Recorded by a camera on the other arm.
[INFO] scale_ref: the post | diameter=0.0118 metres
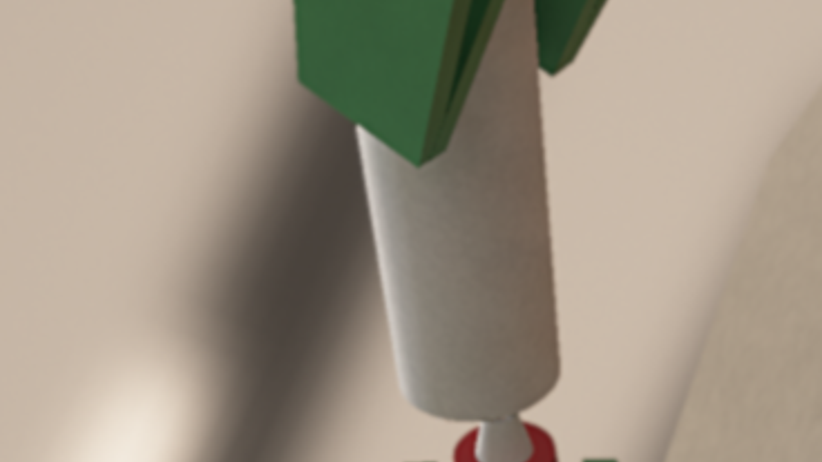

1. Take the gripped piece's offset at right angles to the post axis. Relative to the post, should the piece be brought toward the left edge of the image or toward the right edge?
It should be brought toward the right edge.

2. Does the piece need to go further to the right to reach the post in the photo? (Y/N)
Y
